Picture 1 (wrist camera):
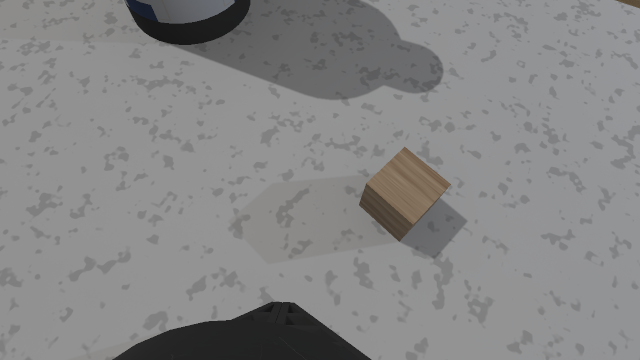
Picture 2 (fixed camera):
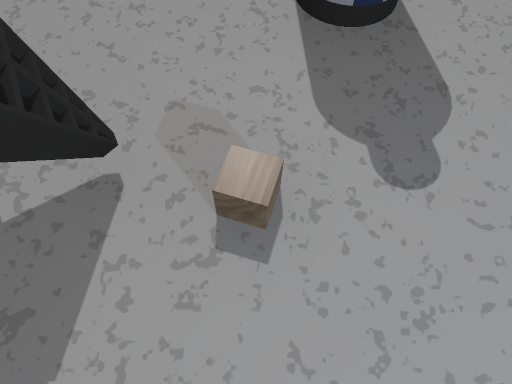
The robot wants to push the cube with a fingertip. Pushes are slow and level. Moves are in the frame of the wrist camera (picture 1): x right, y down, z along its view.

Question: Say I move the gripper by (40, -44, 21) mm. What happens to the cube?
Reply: It slides, and turns clockwise by about 15° (seen from above).
